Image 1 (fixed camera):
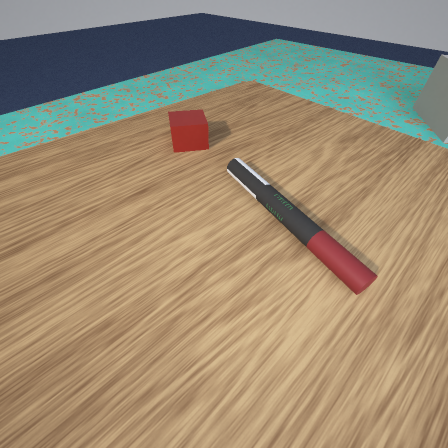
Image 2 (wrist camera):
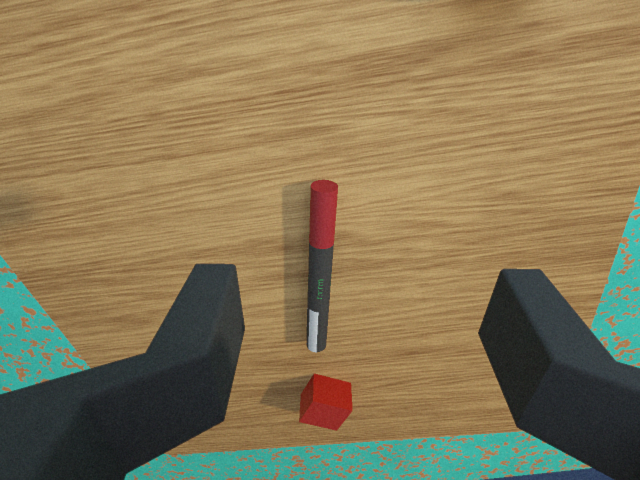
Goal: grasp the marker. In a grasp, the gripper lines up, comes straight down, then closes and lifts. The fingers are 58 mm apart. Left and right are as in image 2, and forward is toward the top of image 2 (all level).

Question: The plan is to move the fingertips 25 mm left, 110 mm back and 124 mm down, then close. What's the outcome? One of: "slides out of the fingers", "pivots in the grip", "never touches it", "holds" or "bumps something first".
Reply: never touches it
